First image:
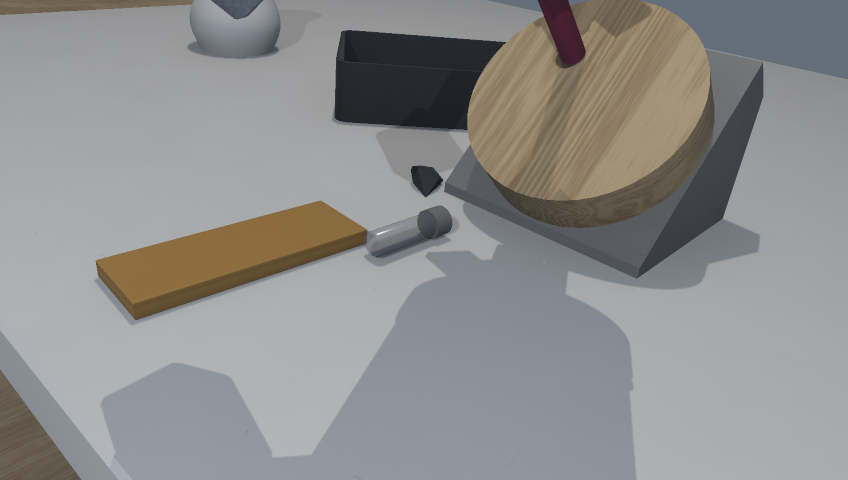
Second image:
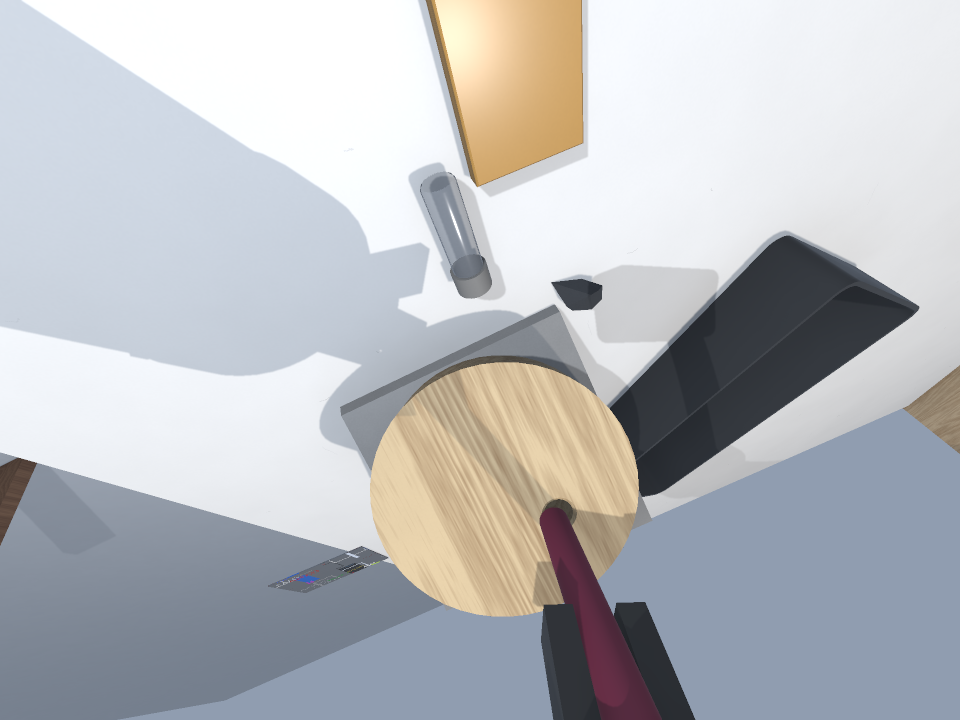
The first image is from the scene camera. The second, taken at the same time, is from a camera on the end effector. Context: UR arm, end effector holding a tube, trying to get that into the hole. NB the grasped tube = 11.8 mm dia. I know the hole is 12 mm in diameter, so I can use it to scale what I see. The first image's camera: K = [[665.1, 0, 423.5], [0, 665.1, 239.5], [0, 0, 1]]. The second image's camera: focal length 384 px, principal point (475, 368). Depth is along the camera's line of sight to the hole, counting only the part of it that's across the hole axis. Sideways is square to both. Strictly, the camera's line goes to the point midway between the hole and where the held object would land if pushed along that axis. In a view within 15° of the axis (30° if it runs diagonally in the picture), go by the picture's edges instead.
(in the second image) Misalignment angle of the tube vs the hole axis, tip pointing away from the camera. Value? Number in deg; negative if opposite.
0
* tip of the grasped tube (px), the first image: (573, 54)
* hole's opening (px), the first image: (567, 55)
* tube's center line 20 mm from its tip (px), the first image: (562, 25)
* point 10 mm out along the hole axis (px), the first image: (562, 42)
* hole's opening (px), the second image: (559, 514)
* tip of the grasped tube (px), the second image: (553, 520)
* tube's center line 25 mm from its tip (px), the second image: (568, 558)
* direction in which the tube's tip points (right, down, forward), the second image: [0.00, -0.14, 0.99]
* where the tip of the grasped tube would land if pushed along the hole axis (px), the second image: (553, 519)
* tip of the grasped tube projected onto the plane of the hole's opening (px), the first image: (573, 56)
